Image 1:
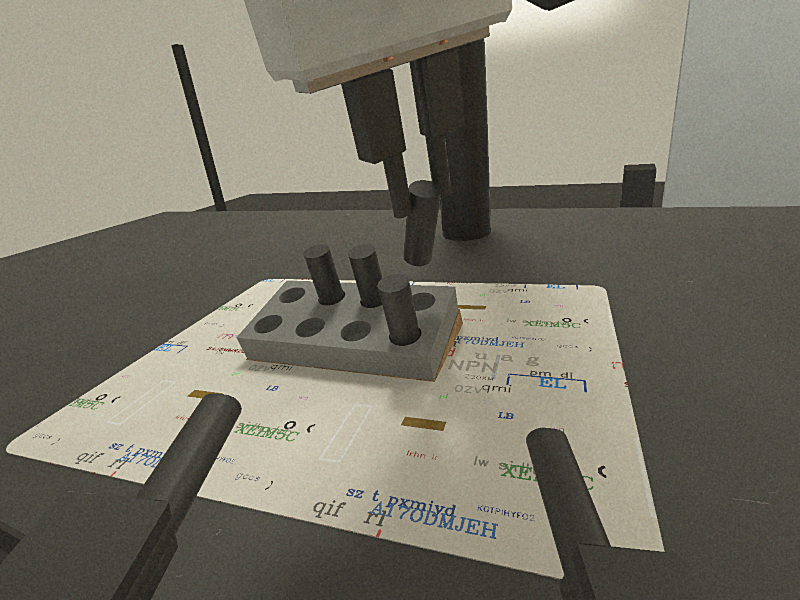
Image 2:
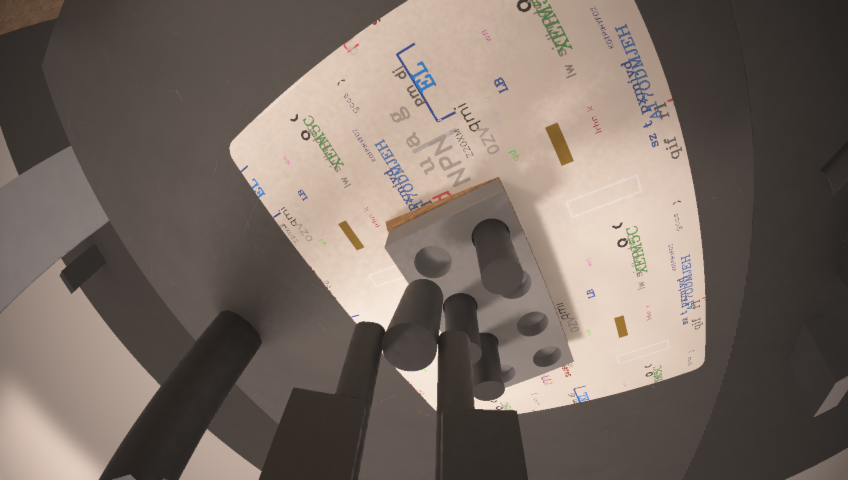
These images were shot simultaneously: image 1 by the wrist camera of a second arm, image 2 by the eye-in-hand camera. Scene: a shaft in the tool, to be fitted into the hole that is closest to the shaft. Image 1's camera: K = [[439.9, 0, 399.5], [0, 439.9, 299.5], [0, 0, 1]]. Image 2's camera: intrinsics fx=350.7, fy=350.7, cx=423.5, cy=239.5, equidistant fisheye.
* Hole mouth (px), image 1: [420, 301]
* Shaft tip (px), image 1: [417, 256]
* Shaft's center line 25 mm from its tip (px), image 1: [420, 226]
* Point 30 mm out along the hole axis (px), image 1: [413, 266]
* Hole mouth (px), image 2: [433, 262]
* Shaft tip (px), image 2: [423, 297]
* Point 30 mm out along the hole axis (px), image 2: [431, 292]
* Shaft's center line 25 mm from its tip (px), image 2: [417, 317]
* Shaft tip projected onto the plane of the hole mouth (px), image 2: [425, 261]
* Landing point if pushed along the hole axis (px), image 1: [425, 299]
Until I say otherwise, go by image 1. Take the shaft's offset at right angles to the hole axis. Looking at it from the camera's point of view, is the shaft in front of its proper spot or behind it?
behind
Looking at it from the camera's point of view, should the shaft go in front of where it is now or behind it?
front
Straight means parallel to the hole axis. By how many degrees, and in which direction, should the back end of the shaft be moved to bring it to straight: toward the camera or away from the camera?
11°, away from the camera
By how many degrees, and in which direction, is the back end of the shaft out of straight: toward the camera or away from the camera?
11°, toward the camera
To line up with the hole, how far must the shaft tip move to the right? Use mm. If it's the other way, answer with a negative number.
-3.7
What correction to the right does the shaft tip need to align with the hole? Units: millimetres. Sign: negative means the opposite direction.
-3.7
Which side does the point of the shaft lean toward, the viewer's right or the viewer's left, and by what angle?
The viewer's left, 13°
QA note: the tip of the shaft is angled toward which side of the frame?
Left
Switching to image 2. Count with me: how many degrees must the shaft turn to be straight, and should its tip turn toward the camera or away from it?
16 degrees, toward the camera.
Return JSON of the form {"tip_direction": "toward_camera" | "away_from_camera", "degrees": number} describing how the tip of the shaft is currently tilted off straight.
{"tip_direction": "away_from_camera", "degrees": 16}
